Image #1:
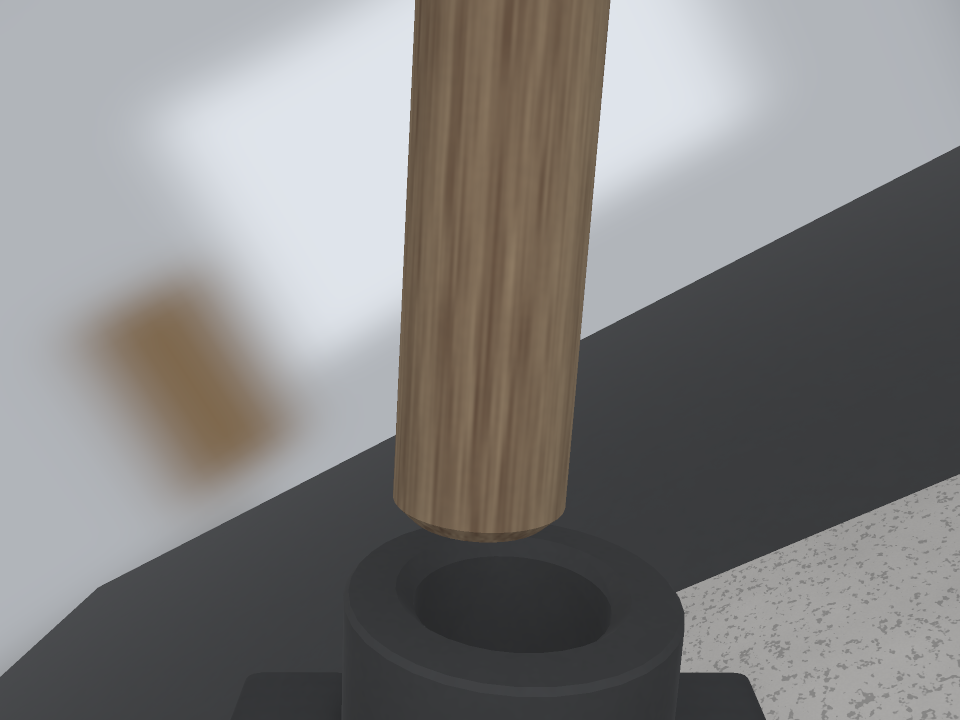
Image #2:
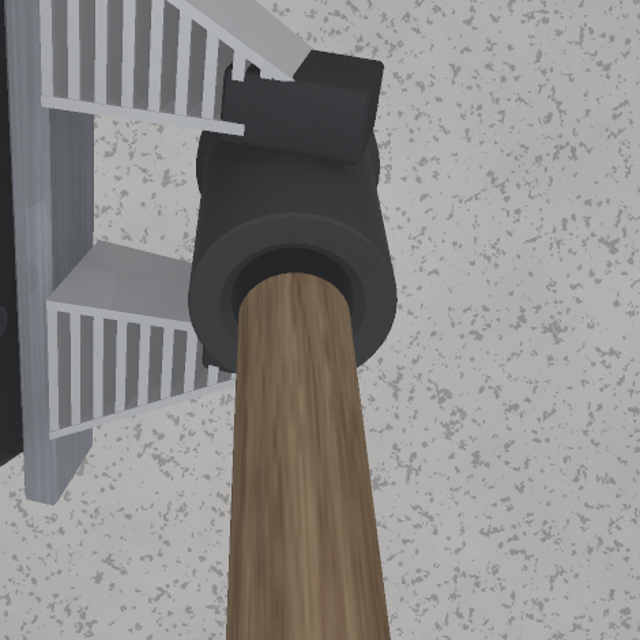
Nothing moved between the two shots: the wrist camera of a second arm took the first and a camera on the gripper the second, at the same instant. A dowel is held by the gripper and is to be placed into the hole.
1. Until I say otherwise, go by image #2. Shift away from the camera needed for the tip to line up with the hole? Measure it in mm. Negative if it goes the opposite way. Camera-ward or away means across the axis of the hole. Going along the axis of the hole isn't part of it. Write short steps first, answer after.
Image #2: tip at [293, 313], hole at [292, 306]
Image #1: tip at [478, 512], hole at [512, 584]
Let g be the gap along the axis, d the offset away from image #2's camera, and s the offset to the right in image #2
s ≈ 0.1 mm
In image #2 it looks 0.8 mm out along the axis: 0.55 g + 0.83 d = 0.8
In image #1 it looks 5.2 mm out along the axis: 0.89 g + 0.1 d + 0.45 s = 5.2
Solving: g = 6.1 mm, d = -3.1 mm
So: 3.1
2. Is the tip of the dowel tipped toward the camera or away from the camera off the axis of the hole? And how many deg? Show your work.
If it were straight, the dowel would be seen about 34° from end-on
It's seen about 35° from end-on
Its rear end leans 35 - 34 = 1° away from the camera, so its tip points toward the camera
So: toward, 1 degree
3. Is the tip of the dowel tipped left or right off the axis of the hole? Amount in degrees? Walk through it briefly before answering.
Tip at [293, 313]
30 mm back along its center line: [301, 492]
If it were straight, that would be at [300, 488]
The difference has a component of 1.2 px right
At about 10.39 px/mm, that's 1.2 / 10.39 = 0.1 mm
Its rear end leans asin(0.1 / 30) = 0° that way
So: 0 degrees
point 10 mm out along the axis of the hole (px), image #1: [519, 467]
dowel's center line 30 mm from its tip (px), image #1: [504, 118]
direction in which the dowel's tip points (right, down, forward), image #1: [-0.06, 0.98, 0.17]
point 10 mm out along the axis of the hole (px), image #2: [294, 353]
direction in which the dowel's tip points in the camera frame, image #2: [-0.02, -0.57, 0.82]
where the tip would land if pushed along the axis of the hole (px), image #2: [292, 286]
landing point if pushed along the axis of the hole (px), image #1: [474, 585]
